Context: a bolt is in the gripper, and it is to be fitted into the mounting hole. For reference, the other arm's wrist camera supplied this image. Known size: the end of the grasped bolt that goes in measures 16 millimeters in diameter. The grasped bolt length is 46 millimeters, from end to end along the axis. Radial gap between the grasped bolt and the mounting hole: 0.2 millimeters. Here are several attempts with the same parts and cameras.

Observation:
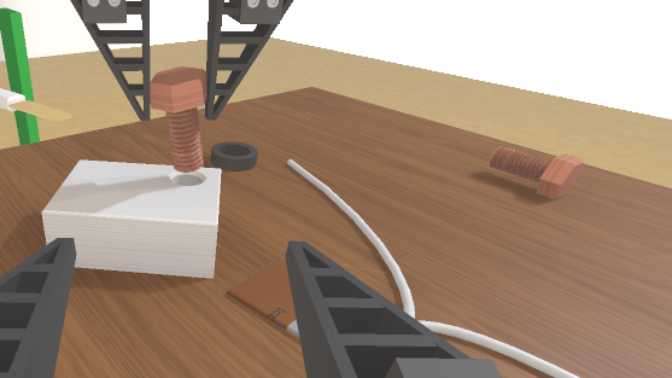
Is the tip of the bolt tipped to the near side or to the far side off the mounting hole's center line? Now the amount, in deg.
Far side, 5.6°
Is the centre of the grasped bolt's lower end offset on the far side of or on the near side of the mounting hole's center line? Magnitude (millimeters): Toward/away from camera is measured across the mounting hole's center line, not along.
Near side, 2 mm
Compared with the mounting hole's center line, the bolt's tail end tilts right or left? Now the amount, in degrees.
Left, 8.6°
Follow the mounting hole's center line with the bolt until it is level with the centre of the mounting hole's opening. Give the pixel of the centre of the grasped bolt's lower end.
x=188, y=179

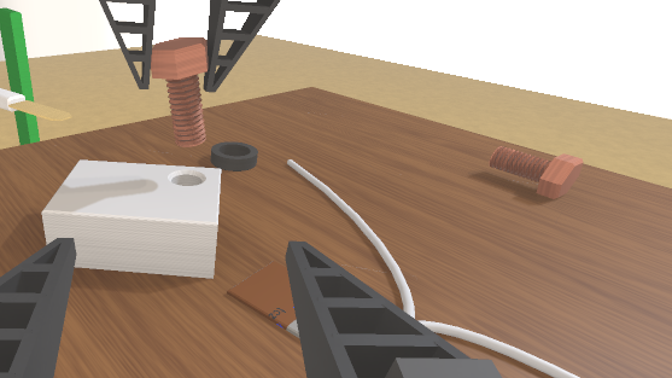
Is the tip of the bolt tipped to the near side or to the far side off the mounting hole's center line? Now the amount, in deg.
Far side, 2.1°
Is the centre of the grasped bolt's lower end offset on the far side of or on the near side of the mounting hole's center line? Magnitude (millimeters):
Near side, 2 mm
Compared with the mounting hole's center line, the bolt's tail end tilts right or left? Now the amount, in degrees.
Left, 9.6°
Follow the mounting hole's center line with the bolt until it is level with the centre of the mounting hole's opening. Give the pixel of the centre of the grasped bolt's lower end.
x=189, y=179

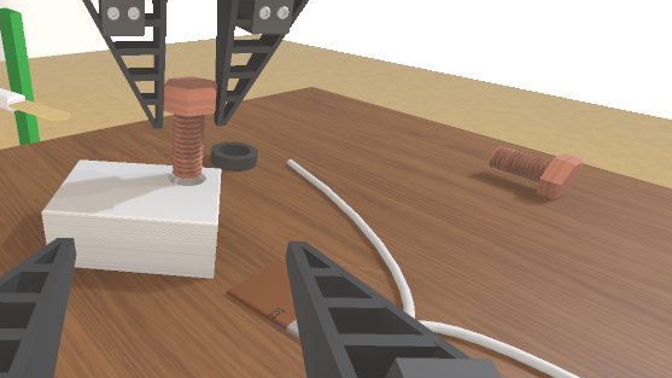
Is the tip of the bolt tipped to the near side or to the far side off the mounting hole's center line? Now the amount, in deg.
0.0°
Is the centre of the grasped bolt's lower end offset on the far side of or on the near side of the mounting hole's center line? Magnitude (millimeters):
0 mm
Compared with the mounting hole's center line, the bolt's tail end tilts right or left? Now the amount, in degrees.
0.0°
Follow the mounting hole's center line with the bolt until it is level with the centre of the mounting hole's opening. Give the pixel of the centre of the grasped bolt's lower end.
x=186, y=177

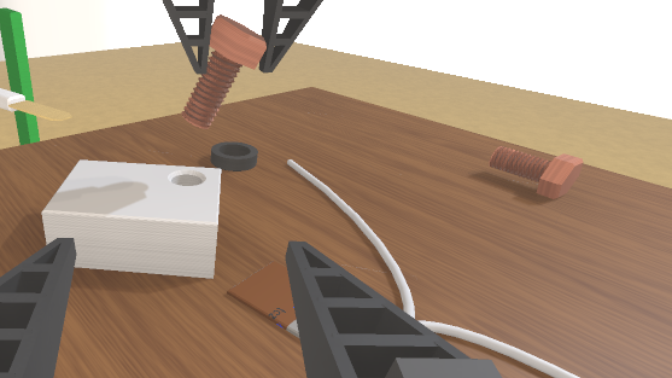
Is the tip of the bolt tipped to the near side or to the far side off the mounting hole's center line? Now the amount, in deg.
Far side, 0.9°
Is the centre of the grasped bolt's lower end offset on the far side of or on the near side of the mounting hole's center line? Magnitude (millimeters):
Near side, 2 mm
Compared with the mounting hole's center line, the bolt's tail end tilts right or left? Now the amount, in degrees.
Right, 24.3°
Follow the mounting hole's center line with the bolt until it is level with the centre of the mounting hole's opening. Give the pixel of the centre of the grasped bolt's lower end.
x=192, y=179

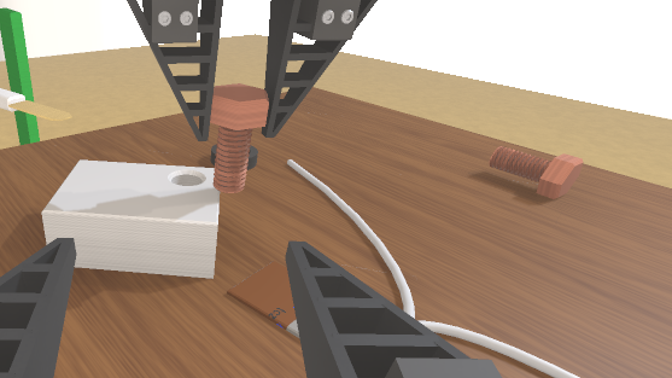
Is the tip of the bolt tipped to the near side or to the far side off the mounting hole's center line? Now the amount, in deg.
Far side, 3.1°
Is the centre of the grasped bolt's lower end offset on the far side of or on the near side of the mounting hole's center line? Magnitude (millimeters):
Near side, 16 mm
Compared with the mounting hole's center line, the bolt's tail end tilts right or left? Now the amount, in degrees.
Right, 1.1°
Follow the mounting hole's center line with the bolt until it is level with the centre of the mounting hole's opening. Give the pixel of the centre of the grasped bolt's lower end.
x=227, y=193

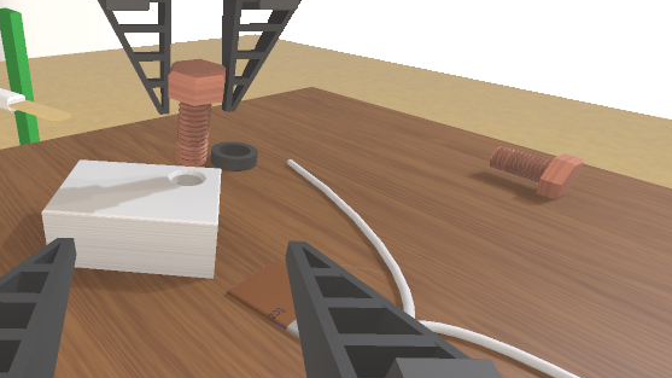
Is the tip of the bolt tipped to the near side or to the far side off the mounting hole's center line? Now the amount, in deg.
Far side, 6.9°
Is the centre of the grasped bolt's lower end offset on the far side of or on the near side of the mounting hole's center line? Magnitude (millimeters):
Near side, 2 mm
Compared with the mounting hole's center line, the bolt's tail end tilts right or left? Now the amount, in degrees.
Right, 1.7°
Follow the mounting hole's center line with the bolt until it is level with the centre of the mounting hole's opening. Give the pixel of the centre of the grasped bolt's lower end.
x=190, y=179

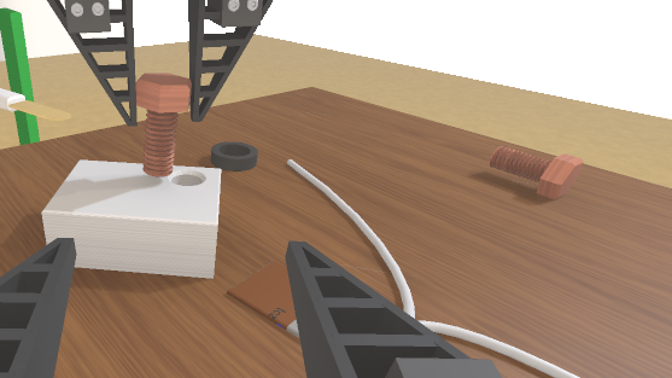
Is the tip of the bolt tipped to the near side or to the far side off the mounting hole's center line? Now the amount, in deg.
Near side, 0.5°
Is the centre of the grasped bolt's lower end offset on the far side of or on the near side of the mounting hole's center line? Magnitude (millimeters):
Near side, 3 mm
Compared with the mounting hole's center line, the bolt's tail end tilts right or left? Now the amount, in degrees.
Right, 4.2°
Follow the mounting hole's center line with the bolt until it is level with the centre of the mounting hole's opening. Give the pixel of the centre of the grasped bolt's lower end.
x=157, y=179
